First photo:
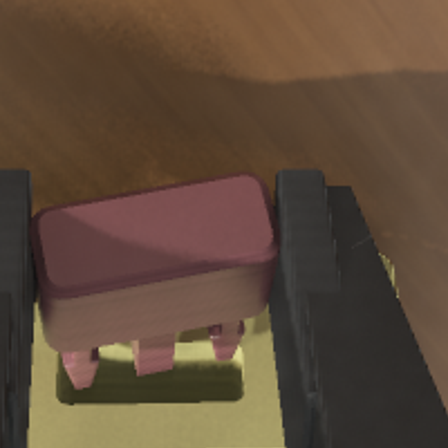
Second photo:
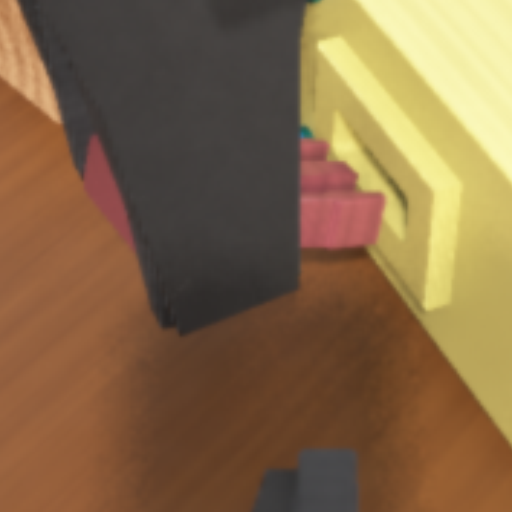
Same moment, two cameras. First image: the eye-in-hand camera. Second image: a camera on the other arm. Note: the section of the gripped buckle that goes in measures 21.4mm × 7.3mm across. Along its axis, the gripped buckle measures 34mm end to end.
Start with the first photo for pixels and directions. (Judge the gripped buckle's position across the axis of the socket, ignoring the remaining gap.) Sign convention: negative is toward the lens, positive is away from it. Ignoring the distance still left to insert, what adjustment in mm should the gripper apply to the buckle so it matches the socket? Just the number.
-2

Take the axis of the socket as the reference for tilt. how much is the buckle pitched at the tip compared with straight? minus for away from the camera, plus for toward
-15°

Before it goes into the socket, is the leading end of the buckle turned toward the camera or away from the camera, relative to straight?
away

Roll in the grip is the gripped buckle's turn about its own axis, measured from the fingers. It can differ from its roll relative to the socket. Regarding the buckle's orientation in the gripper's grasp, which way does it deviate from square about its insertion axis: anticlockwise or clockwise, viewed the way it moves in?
Anticlockwise

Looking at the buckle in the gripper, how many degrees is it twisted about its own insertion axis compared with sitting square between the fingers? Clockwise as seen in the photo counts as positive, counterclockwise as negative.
-11°

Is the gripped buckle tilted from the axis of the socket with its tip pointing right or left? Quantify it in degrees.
2° left

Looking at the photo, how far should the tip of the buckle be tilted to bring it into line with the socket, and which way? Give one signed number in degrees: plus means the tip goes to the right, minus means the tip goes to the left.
2°

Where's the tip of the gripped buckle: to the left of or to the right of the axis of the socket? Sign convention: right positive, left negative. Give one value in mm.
0

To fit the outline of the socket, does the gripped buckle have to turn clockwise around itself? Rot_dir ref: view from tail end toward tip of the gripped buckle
Yes

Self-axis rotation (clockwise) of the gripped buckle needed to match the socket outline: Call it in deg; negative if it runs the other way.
11
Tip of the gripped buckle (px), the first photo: (148, 344)
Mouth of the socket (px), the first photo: (149, 372)
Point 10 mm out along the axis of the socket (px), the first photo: (148, 323)
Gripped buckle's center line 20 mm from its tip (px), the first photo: (152, 281)
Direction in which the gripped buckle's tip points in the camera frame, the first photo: [0.00, 0.57, 0.82]
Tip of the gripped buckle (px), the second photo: (349, 190)
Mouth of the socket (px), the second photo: (369, 174)
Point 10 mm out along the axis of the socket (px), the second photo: (304, 193)
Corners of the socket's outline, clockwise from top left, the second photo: (334, 104), (409, 199), (405, 246), (332, 150)
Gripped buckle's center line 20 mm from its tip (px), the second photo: (218, 195)
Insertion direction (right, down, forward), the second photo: [0.88, -0.25, 0.42]
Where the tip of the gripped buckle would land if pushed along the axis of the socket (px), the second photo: (369, 184)
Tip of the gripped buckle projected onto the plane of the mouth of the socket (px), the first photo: (149, 359)

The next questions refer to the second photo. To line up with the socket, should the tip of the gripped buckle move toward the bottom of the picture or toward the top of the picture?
Up

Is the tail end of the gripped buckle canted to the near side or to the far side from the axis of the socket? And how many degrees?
9° to the near side

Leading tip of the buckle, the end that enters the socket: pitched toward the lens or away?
Away
